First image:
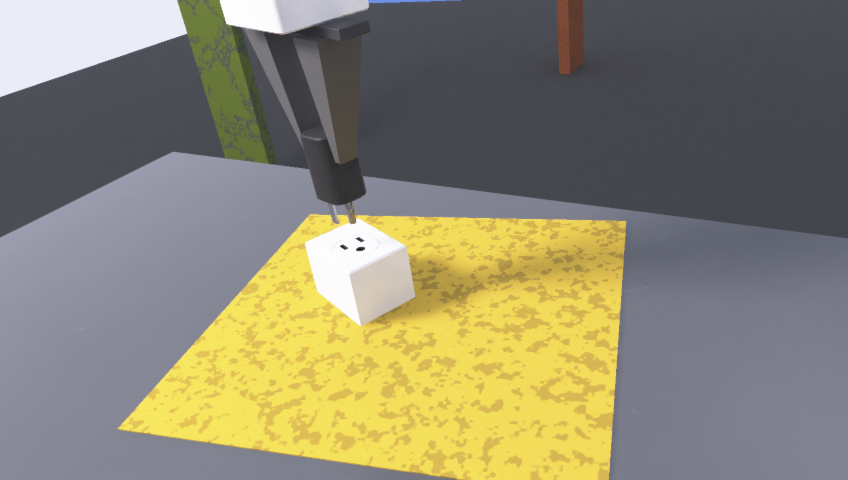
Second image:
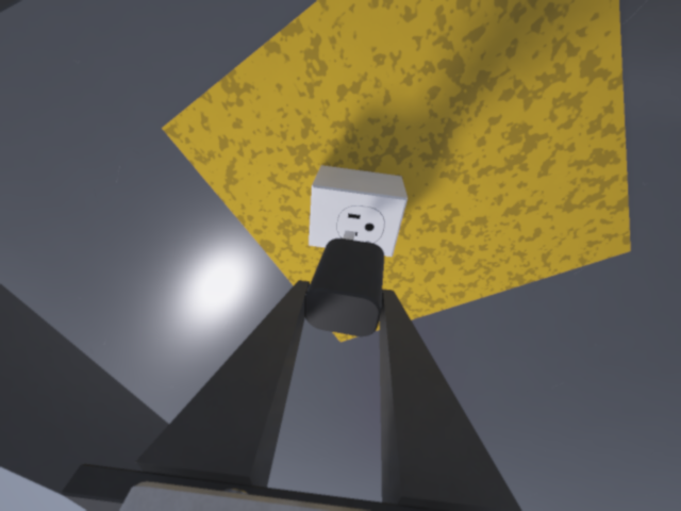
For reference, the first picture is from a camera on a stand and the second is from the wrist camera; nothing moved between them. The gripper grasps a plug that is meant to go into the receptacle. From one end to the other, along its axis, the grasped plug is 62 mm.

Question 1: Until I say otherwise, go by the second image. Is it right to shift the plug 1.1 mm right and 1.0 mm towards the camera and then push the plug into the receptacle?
No. Swing the plug's back end 5 degrees right, pivoting on its tip. Turn it 2 degrees clockwise, as seen from its back end. Then make that move, and push it straight in.
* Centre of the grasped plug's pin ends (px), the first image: (348, 221)
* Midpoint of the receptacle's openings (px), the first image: (356, 245)
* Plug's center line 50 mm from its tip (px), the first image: (329, 148)
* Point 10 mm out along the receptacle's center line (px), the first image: (353, 232)
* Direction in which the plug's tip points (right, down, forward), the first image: [0.18, 0.89, 0.42]
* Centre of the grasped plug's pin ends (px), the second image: (357, 242)
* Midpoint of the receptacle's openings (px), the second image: (360, 226)
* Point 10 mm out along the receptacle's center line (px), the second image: (360, 233)
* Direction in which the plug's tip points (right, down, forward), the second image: [0.17, -0.54, 0.82]
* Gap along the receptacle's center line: 18.6 mm
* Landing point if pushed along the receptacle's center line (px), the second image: (358, 227)
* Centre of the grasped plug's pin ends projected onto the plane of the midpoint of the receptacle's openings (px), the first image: (353, 246)
